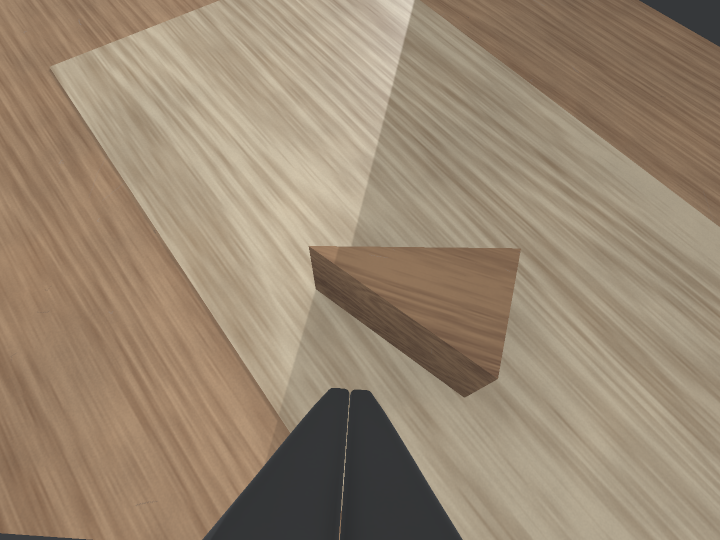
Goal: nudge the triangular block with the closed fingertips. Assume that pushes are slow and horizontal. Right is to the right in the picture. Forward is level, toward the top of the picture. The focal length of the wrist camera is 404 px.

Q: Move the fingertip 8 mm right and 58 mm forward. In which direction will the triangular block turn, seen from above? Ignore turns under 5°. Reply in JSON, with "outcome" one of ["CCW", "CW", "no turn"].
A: {"outcome": "CW"}
